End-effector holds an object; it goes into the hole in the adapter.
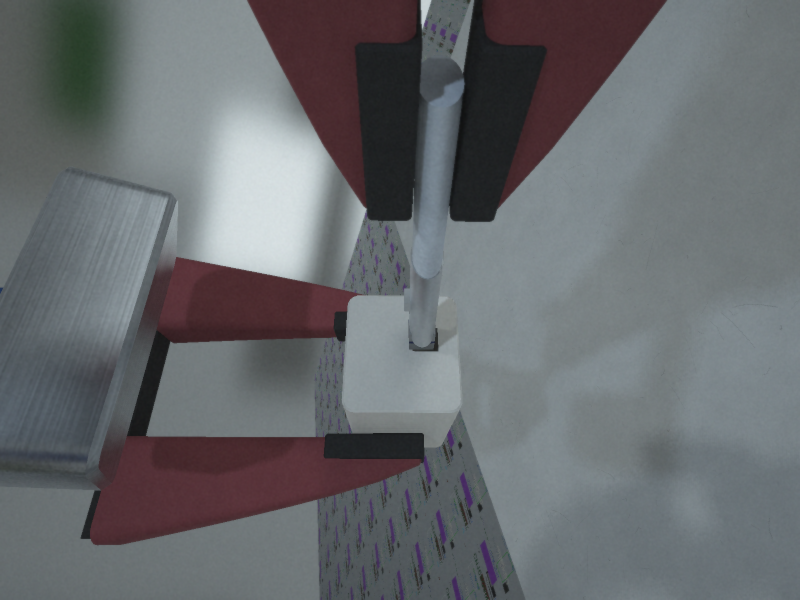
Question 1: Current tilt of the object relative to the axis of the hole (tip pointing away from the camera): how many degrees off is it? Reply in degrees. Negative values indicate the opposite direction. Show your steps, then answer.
If it were straight, the object would be seen about 24° from end-on
It's seen about 25° from end-on
Its tail end leans 25 - 24 = 1° farther from the camera, so its tip points closer to the camera
=> -1
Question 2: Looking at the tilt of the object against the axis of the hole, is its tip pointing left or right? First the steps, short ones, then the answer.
Tip at x=420, y=338
50 mm back along its center line: x=429, y=224
If it were straight, that would be at x=436, y=231
The difference has a component of 7.6 px left
At about 5.4 px/mm, that's 7.6 / 5.4 = 1.4 mm
Its tail end leans asin(1.4 / 50) = 2° that way, so its tip points right
=> right
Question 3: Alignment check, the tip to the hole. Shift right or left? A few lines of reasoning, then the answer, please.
Tip at x=420, y=338, hole at x=425, y=339
Gap along the axis ≈ 0.3 mm
Pushed straight in, it lands at x=420, y=339
Its miss has a component of 4.3 px left
Scale that way ≈ 3.55 px/mm
Offset = 4.3 / 3.55 = 1.2 mm
=> right
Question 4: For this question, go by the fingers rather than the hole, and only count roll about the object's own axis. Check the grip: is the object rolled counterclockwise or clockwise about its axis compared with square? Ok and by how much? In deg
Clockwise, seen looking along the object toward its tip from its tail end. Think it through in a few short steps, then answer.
Across its tip, its midline runs from x=408, y=338 to x=433, y=338
Square in the fingers, that would run from x=408, y=338 to x=433, y=338
So it's rolled about 0°
=> 0°
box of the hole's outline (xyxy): [412, 327, 438, 351]
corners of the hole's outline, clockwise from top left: x=412, y=327, x=437, y=327, x=438, y=351, x=412, y=351
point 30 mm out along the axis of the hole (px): x=433, y=286
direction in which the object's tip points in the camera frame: [0.01, 0.50, 0.87]
